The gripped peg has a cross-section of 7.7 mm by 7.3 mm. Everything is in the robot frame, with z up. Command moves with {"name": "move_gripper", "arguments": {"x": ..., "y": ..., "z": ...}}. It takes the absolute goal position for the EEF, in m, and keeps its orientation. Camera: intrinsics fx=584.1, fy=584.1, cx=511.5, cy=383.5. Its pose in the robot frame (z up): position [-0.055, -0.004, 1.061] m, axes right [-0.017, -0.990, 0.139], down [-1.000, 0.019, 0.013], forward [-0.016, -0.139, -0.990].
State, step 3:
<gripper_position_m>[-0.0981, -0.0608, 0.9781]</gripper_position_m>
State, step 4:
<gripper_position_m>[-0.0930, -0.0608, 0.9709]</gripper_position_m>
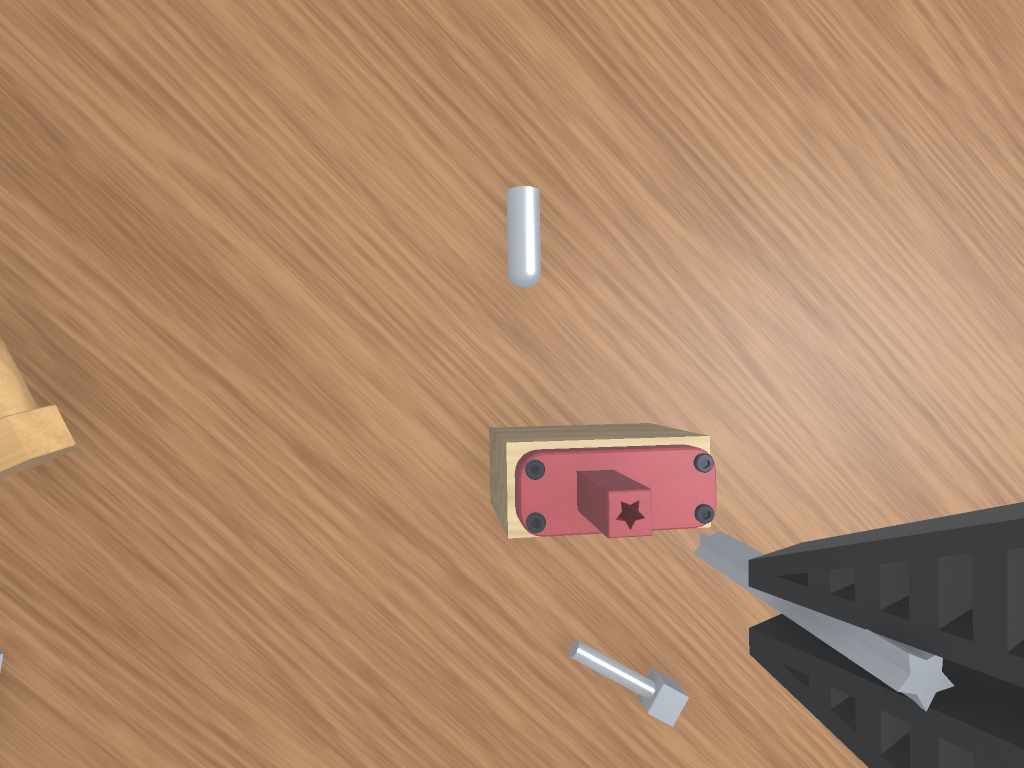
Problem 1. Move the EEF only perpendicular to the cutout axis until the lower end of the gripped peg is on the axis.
{"name": "move_gripper", "arguments": {"x": -0.0961, "y": -0.0584, "z": 0.9709}}

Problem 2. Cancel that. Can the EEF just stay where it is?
{"name": "move_gripper", "arguments": {"x": -0.0930, "y": -0.0608, "z": 0.9709}}
